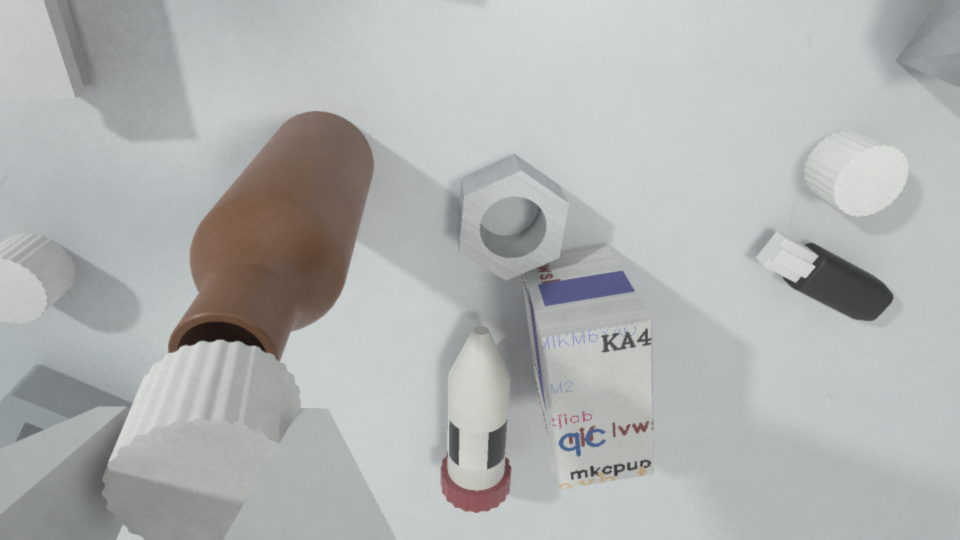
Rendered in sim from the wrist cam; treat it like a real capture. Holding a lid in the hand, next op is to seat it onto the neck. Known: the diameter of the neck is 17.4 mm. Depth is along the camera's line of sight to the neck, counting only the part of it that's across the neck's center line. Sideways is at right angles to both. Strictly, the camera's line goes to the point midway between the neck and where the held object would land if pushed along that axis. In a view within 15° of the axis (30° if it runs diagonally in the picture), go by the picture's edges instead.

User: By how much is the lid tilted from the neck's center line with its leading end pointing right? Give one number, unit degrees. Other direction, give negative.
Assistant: -8

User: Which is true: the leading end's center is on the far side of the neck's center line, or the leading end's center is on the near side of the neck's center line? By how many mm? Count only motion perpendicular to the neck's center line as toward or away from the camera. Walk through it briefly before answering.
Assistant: Leading end at (222,403), neck at (223,357)
Gap along the axis ≈ 8.2 mm
Pushed straight on, it lands at (237,370)
Its miss has a component of 6.6 px to the far side
Scale that way ≈ 4.85 px/mm
Offset = 6.6 / 4.85 = 1.4 mm
Final answer: 1.4 mm to the far side
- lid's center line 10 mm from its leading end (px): (212,449)
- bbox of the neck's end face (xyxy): [167, 313, 277, 399]
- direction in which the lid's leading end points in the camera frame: [-0.22, -0.46, 0.86]
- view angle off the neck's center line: 40°
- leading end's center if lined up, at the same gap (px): (206,390)
